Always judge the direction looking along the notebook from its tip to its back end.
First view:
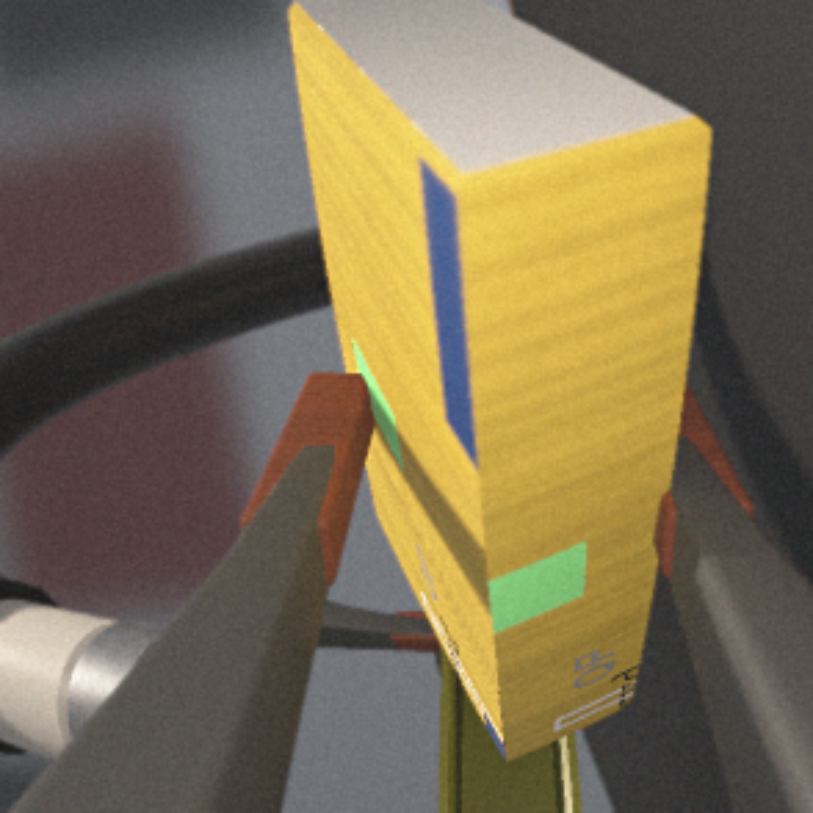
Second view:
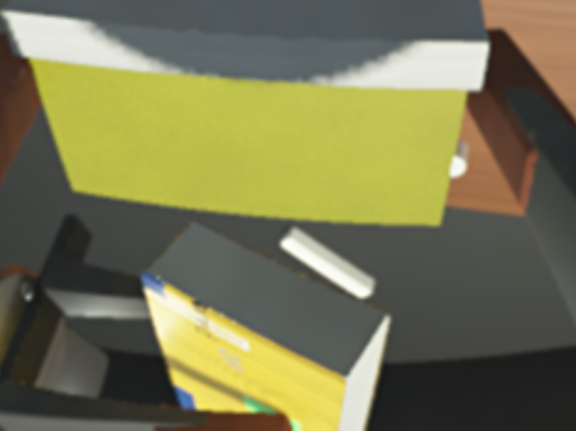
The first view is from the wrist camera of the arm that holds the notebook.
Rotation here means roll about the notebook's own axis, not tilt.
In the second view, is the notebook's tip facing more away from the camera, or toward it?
Toward
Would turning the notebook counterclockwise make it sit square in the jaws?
Yes
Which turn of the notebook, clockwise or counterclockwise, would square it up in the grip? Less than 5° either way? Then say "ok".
Counterclockwise
